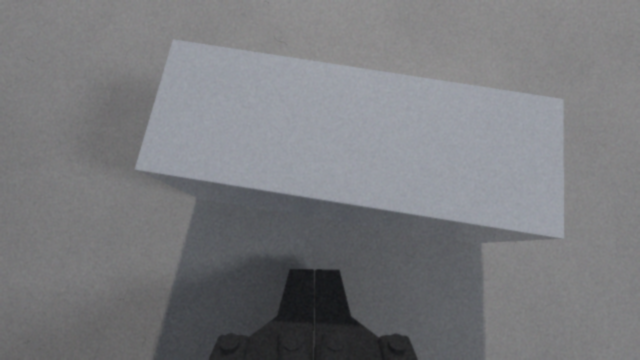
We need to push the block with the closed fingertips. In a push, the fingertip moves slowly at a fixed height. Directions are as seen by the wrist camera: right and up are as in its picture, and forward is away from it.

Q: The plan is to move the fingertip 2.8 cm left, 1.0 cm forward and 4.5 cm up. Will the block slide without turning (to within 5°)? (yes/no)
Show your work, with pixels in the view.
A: The push goes from (314, 288) to (238, 155).
In the view, it goes mostly up.
The center of mass is at (347, 157). Projected to the push's height, it's at (344, 168).
The push's line passes left of the center of mass.
Pushing up, left of the center of mass, turns it clockwise.
Answer: no
